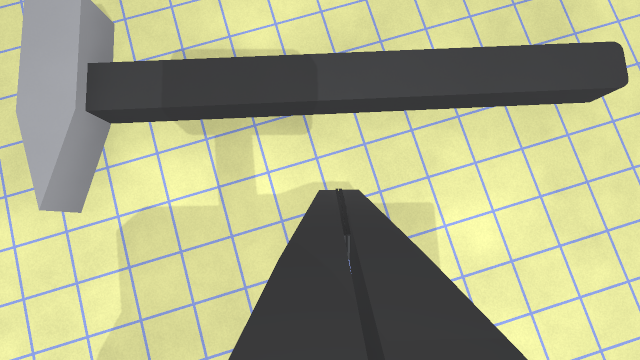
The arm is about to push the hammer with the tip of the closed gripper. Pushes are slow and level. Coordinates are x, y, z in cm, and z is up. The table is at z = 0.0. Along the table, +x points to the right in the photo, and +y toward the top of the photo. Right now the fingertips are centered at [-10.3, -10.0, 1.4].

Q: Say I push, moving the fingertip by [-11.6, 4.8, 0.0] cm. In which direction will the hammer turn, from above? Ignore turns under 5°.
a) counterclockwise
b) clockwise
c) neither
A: c
